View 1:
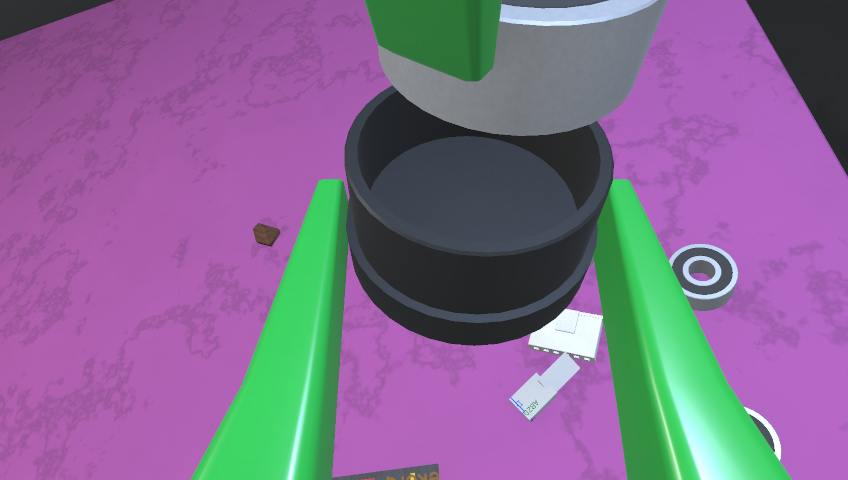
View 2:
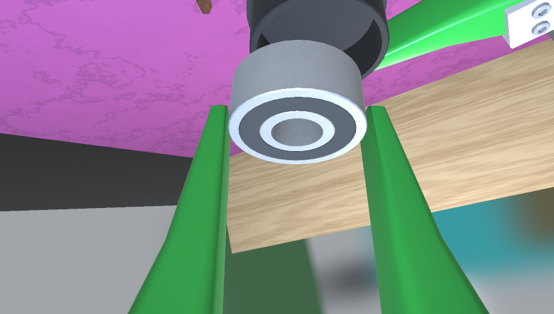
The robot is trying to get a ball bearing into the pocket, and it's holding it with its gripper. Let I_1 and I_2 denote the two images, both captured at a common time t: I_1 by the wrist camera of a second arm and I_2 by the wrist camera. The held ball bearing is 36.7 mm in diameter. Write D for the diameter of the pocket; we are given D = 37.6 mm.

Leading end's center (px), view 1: (506, 48)
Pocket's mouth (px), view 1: (477, 145)
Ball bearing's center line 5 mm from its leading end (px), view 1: (511, 15)
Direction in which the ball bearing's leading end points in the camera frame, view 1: [-0.03, 0.60, 0.80]
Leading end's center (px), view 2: (296, 88)
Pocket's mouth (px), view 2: (318, 52)
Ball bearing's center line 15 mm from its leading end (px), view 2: (296, 132)
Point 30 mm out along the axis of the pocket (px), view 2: (324, 138)
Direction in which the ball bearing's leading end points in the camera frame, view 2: [0.01, -0.88, 0.48]
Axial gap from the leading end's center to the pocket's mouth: 13.1 mm
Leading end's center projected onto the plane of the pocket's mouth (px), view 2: (295, 53)
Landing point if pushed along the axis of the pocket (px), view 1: (496, 119)
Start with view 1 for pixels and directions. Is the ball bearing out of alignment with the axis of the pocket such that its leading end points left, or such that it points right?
Left
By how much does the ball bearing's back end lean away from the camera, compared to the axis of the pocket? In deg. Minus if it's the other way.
+0.3
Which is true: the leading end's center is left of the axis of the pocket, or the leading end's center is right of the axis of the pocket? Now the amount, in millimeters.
Right, 2.4 mm
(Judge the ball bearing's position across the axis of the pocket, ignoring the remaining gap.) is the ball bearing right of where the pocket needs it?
yes
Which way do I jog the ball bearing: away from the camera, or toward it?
toward
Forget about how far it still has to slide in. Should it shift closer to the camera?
Yes
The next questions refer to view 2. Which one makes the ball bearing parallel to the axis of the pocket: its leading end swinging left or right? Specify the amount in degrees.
Left, 0.7 degrees
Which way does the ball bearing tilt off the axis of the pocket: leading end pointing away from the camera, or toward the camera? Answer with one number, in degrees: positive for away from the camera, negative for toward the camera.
+1.5
